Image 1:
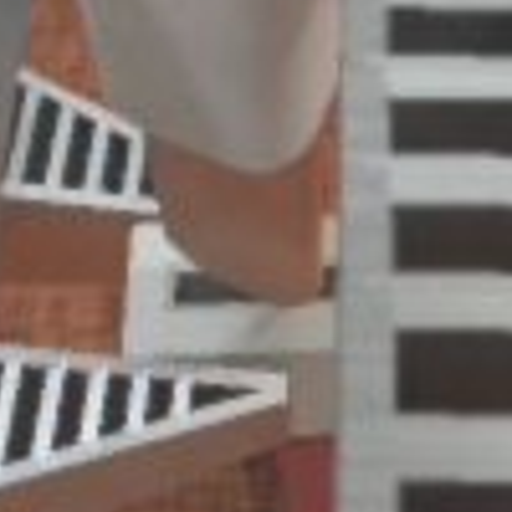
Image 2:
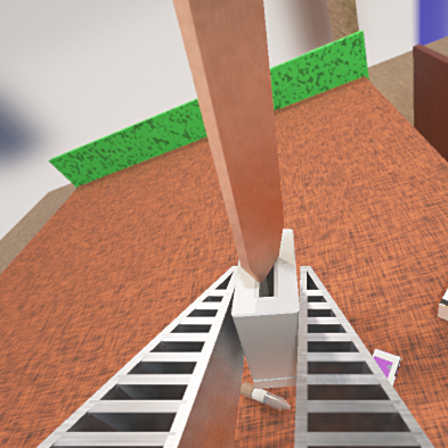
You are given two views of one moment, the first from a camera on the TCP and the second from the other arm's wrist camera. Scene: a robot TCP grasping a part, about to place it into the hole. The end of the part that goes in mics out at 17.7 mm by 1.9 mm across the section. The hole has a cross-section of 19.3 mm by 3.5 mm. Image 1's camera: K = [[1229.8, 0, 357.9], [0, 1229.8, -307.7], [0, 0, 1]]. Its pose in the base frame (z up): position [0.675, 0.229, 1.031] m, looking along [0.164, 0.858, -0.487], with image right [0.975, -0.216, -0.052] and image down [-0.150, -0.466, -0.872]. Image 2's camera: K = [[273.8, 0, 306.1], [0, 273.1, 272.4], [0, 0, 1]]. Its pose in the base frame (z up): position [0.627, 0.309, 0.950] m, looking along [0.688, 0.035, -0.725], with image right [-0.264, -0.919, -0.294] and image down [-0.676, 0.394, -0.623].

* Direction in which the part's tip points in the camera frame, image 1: [-0.02, 0.70, 0.71]
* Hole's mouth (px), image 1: (260, 282)
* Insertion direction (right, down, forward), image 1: [-0.02, 0.69, 0.72]
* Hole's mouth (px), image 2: (266, 264)
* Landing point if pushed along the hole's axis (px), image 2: (269, 269)
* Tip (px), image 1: (245, 288)
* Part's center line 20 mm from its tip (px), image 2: (256, 192)
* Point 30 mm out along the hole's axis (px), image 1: (247, 175)
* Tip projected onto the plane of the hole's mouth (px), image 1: (245, 288)
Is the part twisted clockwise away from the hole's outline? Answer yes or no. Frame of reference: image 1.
Yes
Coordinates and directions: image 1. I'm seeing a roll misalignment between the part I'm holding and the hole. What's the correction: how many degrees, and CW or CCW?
24° CCW
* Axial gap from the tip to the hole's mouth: 0.2 mm
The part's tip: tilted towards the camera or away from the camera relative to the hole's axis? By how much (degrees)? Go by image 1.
1° towards
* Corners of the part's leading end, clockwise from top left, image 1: (208, 266), (286, 301), (283, 309), (204, 275)
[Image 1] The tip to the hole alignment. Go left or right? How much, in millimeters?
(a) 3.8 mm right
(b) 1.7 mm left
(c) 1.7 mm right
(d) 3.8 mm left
c
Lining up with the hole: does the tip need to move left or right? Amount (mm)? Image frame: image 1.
1.7 mm right
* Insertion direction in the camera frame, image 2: [0.00, 0.71, 0.70]
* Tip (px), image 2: (268, 268)
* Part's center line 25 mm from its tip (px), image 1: (234, 196)
